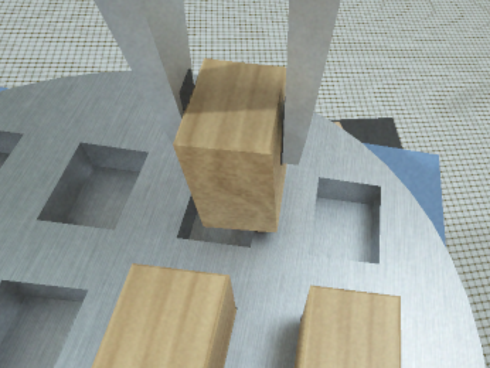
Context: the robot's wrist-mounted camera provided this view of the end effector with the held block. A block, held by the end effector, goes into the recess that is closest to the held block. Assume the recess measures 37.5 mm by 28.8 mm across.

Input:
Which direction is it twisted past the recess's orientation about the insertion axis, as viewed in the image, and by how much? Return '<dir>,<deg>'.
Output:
counterclockwise,2
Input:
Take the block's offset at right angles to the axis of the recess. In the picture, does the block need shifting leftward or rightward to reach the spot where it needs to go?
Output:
It needs shifting leftward.
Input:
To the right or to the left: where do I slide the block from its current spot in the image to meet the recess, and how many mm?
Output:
To the left, 9.9 mm
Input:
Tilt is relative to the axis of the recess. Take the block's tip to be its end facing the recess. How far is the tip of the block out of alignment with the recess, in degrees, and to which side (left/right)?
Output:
3 degrees, right
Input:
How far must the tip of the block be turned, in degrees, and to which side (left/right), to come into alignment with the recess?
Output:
3 degrees, left
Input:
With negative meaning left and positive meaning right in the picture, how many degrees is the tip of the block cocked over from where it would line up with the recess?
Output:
3°
